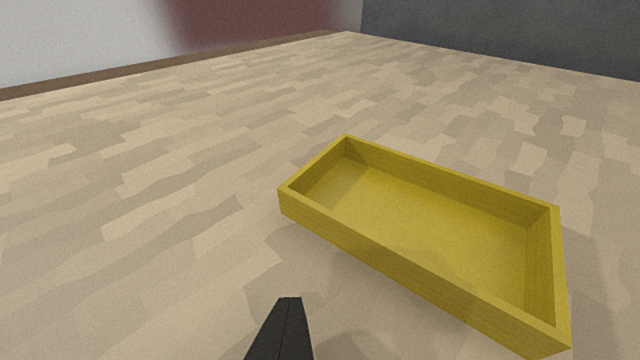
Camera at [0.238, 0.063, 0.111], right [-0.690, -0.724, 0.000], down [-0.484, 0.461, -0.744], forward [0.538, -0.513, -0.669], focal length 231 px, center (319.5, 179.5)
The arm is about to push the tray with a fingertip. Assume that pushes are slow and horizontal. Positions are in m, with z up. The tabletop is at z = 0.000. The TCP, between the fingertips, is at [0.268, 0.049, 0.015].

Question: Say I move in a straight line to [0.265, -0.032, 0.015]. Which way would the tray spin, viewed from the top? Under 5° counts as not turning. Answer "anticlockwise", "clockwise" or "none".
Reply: none

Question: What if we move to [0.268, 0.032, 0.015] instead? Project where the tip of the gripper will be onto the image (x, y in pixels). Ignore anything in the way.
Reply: [323, 282]
